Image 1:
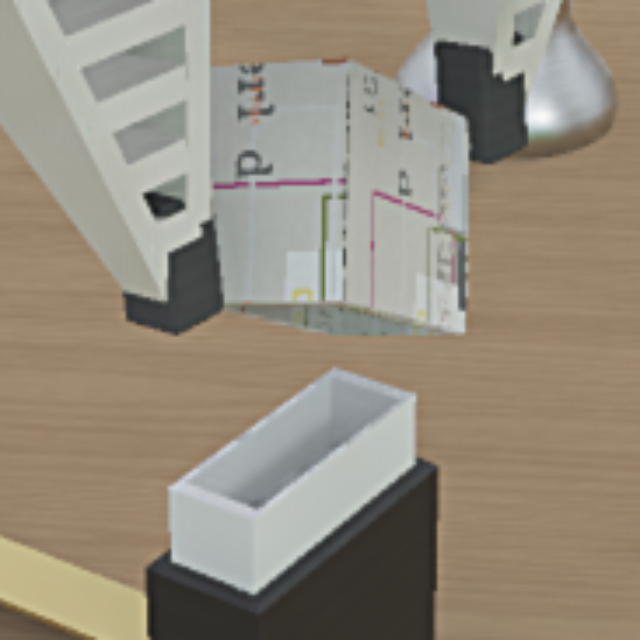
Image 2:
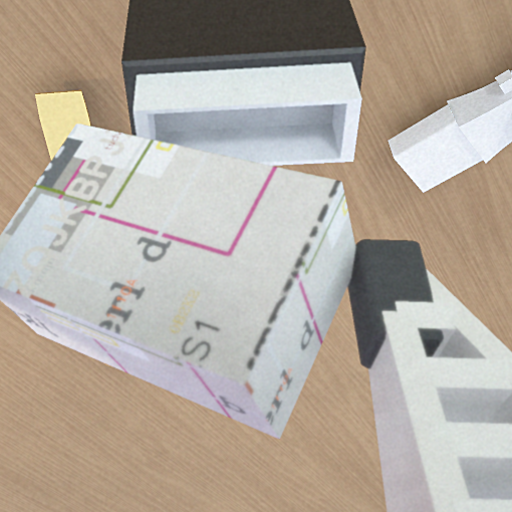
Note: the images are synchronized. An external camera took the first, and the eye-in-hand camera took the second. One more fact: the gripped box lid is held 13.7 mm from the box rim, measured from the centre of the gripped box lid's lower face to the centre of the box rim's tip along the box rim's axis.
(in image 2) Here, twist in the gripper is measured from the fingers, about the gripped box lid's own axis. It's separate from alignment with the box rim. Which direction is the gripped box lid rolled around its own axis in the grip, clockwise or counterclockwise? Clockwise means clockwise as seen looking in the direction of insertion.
counterclockwise

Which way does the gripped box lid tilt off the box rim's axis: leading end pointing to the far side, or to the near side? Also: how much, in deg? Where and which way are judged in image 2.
near side, 18 deg

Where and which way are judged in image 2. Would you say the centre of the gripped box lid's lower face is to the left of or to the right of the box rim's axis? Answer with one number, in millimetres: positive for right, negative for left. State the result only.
-5.0

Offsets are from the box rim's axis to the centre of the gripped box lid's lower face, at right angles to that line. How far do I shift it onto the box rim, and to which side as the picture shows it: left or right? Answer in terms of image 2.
5.0 mm to the right

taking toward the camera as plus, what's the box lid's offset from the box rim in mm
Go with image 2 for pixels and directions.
+2.2 mm

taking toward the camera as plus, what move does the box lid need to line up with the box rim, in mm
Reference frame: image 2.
-2.2 mm

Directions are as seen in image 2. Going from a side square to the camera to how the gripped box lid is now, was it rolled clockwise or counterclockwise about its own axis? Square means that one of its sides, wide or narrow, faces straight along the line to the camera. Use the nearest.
counterclockwise

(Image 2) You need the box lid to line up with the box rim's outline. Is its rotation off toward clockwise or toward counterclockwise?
It's off toward counterclockwise.
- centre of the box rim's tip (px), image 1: (295, 439)
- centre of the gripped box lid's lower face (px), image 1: (335, 320)
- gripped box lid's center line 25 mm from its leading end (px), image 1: (341, 100)
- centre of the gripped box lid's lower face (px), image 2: (214, 188)
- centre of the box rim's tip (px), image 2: (246, 136)
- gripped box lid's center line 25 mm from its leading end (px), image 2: (123, 350)
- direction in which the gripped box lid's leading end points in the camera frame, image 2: [0.46, -0.81, 0.36]
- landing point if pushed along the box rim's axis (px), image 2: (211, 127)
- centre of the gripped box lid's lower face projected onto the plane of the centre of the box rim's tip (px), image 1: (335, 425)

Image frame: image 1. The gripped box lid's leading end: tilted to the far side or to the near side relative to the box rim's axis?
near side

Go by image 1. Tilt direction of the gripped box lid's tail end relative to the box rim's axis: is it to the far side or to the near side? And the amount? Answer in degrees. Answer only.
far side, 33 deg
